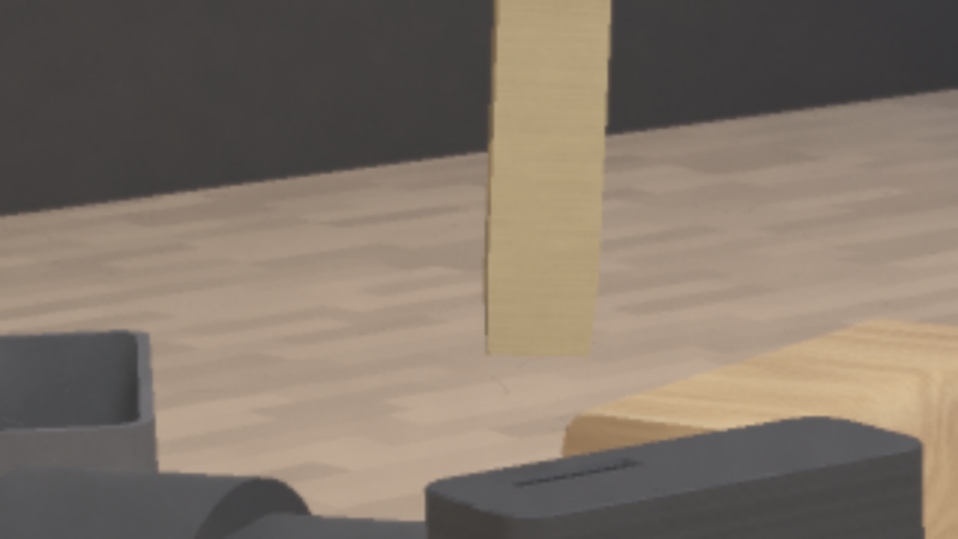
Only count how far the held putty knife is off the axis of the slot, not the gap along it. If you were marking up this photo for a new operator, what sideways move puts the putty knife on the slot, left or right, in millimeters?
Right, 3.4 mm
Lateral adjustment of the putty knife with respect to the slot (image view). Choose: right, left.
Right
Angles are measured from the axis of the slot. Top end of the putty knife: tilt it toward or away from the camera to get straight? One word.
toward
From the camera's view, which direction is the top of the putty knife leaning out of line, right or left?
Right
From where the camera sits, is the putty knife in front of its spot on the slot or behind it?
in front
